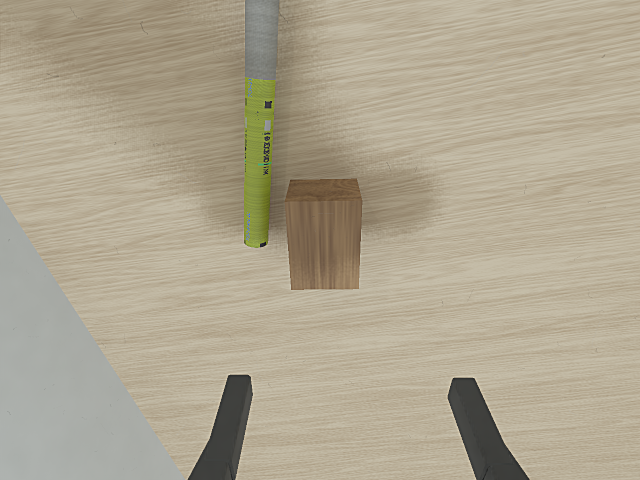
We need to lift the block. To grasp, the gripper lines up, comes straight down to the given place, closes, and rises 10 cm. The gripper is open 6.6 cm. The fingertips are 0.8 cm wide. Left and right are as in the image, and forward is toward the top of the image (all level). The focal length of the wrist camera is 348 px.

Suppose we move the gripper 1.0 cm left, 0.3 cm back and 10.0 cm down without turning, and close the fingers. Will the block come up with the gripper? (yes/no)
yes

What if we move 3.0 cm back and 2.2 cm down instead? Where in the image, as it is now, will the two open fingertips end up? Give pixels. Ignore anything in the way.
(267, 389) and (420, 391)

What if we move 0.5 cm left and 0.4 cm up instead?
(233, 395) and (436, 397)

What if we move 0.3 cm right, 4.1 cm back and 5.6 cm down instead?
(283, 348) and (407, 350)

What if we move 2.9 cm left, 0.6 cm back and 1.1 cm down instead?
(181, 369) and (359, 371)

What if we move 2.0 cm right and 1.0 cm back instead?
(311, 404) and (501, 407)

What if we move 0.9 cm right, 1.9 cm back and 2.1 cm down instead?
(286, 373) and (446, 375)

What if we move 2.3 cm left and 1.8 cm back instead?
(192, 417) and (375, 420)

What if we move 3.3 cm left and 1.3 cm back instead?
(161, 408) and (347, 410)
